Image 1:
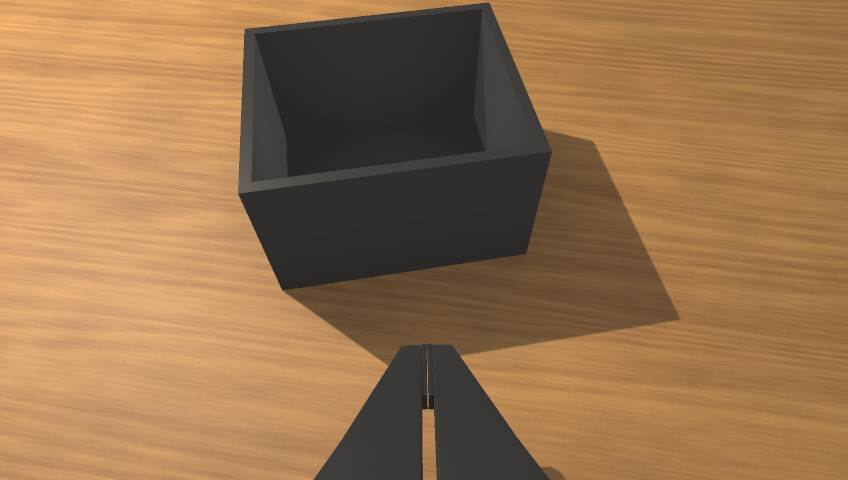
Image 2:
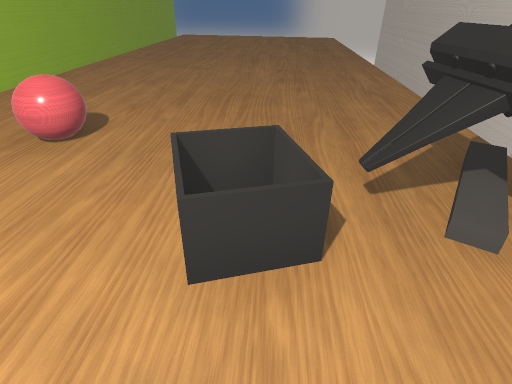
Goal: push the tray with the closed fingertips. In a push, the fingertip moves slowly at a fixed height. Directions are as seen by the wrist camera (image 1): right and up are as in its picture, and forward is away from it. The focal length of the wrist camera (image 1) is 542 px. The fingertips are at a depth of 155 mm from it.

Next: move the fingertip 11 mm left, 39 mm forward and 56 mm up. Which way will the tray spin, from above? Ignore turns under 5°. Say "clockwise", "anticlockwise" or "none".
none

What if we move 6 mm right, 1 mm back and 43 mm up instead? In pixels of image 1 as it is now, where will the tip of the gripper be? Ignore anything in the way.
(447, 200)

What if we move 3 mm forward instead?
(426, 348)
